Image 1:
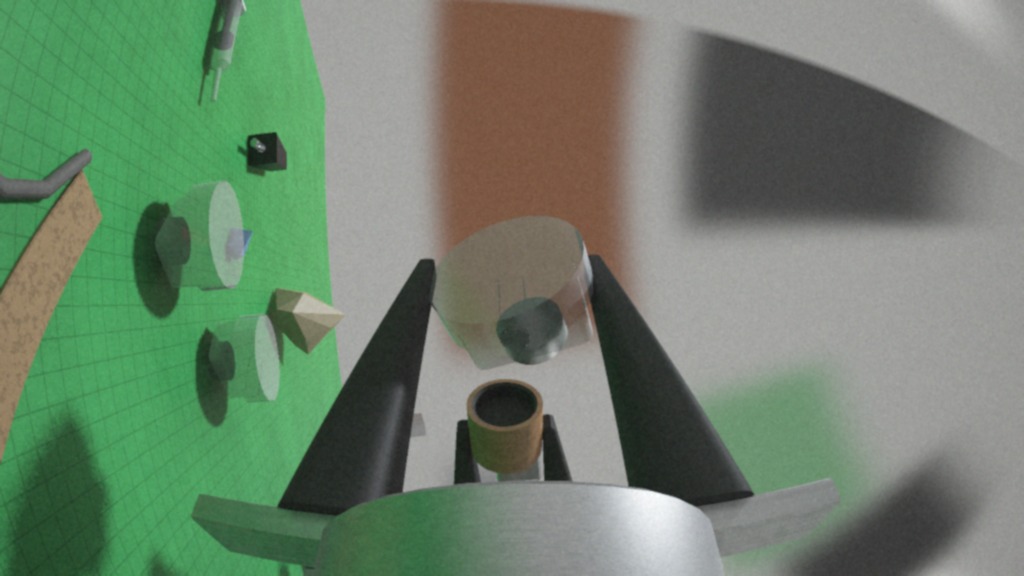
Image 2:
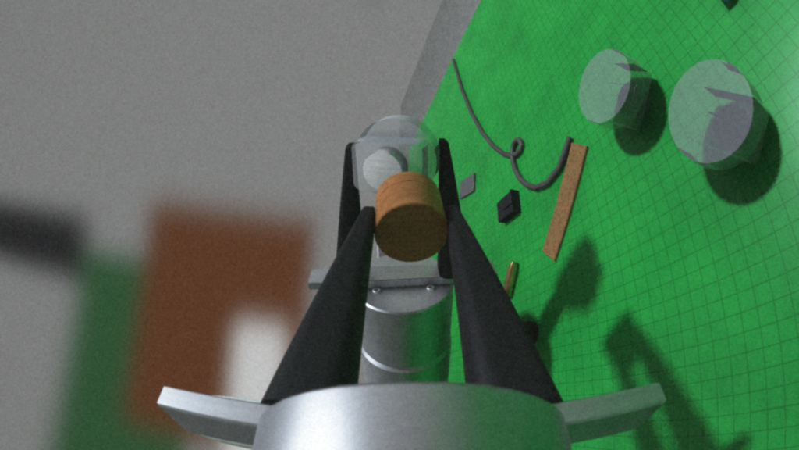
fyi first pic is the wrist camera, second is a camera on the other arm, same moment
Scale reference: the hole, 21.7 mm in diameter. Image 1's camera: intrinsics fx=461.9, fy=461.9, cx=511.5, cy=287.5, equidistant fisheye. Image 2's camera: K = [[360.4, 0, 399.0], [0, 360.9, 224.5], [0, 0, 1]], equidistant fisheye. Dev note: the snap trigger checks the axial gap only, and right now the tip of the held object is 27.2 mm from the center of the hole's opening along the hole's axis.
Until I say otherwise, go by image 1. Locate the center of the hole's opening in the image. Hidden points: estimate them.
[504, 403]

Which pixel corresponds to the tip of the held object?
[536, 340]

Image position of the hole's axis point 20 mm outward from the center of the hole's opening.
[502, 359]

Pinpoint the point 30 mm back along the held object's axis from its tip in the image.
[506, 270]

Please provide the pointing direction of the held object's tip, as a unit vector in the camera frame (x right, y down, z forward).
[0.32, 0.73, 0.60]

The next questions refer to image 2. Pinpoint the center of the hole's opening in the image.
[408, 200]

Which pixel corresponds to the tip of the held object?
[382, 171]

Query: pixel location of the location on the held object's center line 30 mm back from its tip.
[399, 156]

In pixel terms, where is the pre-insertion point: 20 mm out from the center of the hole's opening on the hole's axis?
[405, 178]

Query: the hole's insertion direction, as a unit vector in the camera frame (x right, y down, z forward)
[0.03, 0.58, -0.81]

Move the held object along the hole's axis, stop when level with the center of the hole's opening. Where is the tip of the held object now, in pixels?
[381, 201]

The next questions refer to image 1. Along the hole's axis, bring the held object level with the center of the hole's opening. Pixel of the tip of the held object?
[536, 402]

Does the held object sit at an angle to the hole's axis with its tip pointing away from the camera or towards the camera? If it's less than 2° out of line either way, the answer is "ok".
Away

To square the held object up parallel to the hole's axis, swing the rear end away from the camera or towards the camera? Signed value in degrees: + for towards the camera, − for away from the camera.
-10

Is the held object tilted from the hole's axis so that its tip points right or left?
Right
